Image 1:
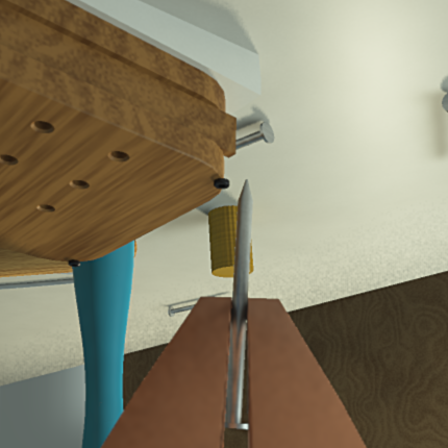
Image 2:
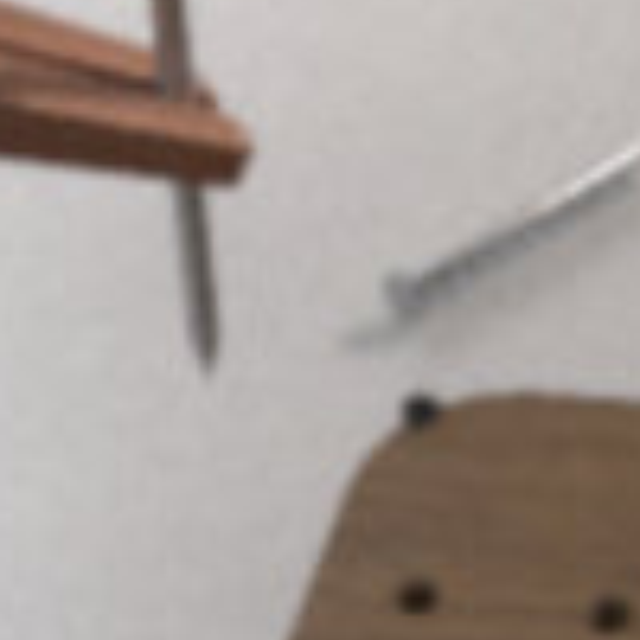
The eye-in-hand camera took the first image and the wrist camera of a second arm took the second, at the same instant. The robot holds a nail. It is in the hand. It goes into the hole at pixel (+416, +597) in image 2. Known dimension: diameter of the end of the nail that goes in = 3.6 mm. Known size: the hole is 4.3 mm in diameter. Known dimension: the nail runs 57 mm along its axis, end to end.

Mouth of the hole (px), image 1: [118, 156]
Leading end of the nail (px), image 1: [246, 179]
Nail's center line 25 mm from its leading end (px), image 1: [240, 281]
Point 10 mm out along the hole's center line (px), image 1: [115, 191]
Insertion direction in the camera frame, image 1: [0.02, -0.93, 0.37]
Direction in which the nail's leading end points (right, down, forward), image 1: [0.06, -0.97, 0.25]
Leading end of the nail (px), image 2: [208, 377]
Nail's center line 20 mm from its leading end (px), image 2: [191, 219]
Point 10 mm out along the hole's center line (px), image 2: [402, 527]
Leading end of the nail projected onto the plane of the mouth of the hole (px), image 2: [229, 451]
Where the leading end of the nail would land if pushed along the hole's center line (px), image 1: [246, 141]

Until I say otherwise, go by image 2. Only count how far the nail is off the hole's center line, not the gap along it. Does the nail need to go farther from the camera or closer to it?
Closer to the camera, by 29.6 mm.

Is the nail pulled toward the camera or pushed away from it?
pushed

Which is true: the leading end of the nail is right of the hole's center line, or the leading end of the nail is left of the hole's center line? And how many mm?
16.2 mm left

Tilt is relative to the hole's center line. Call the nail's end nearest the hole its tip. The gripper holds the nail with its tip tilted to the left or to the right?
The tip is tilted to the left.

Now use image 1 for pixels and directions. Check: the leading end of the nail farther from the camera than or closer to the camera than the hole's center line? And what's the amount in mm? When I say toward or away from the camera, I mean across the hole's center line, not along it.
11.0 mm closer

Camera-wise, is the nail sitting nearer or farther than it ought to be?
nearer
